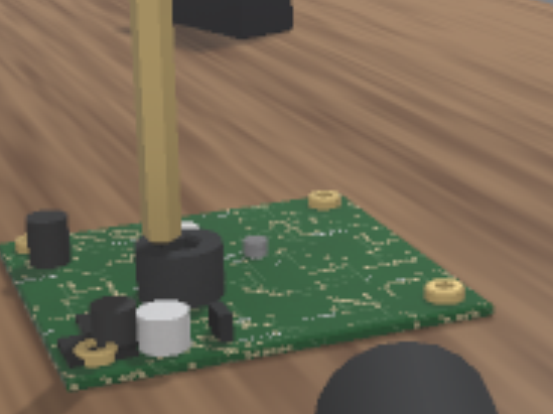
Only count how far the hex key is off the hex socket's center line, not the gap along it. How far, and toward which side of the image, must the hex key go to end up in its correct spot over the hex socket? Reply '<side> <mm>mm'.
right 2mm
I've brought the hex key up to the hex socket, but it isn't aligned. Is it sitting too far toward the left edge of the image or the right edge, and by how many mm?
The left edge, 2 mm
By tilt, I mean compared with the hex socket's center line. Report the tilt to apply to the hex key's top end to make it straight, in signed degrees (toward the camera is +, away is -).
-4°
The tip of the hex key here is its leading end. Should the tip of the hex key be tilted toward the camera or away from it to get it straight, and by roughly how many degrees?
Toward the camera, 4°
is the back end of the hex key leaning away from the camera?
no
